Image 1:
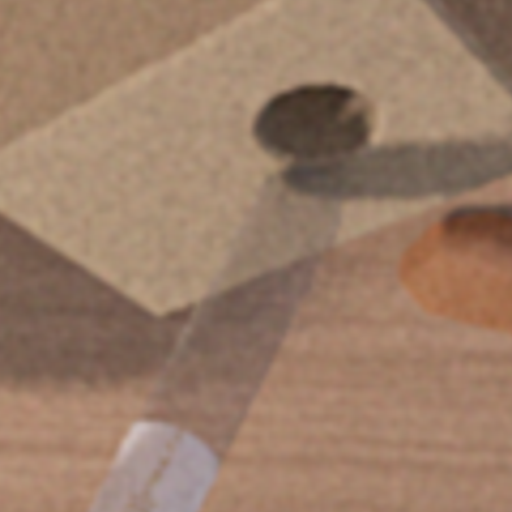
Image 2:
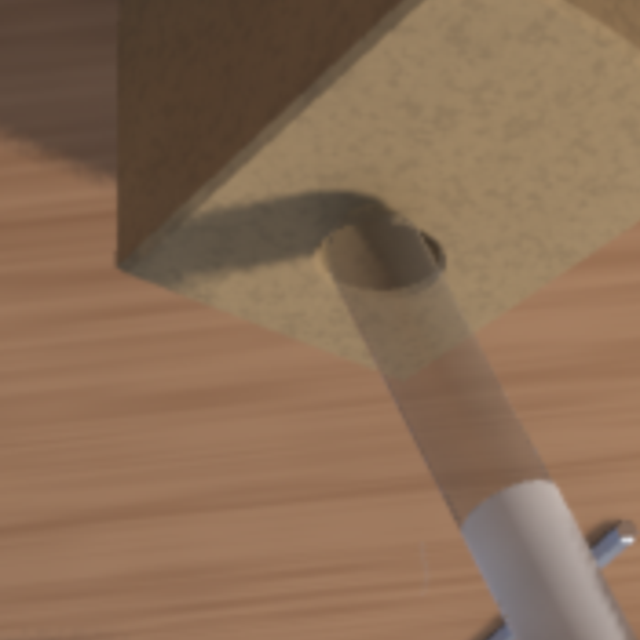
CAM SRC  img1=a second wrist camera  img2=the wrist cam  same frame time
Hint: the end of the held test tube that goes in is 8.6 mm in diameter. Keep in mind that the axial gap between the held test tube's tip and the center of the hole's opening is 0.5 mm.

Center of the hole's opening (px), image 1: (318, 127)
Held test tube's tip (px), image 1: (314, 179)
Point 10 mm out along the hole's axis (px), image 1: (314, 222)
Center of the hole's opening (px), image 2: (380, 261)
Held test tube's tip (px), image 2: (357, 220)
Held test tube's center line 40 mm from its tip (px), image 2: (554, 597)
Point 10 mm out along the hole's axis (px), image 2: (384, 357)
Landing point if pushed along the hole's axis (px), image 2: (357, 215)
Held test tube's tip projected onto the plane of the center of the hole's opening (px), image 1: (314, 175)
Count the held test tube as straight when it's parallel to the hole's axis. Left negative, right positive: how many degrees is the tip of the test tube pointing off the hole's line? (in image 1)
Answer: 21°
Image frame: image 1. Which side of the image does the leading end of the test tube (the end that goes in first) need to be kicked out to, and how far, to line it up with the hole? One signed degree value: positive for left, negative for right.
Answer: 21°
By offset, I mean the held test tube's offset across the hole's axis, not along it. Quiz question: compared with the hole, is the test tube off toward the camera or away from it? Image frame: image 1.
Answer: Away from it
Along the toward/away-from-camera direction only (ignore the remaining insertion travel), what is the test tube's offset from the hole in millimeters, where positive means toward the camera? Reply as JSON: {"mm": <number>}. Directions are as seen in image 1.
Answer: {"mm": -7}
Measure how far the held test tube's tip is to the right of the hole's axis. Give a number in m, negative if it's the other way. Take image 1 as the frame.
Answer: 0.000
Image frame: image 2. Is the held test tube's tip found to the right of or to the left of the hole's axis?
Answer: Left
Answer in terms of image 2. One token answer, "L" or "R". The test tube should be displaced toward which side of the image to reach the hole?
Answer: R
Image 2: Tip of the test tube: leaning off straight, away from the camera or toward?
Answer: Away
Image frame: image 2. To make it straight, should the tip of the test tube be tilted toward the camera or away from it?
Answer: The tip should be tilted 4° toward the camera.
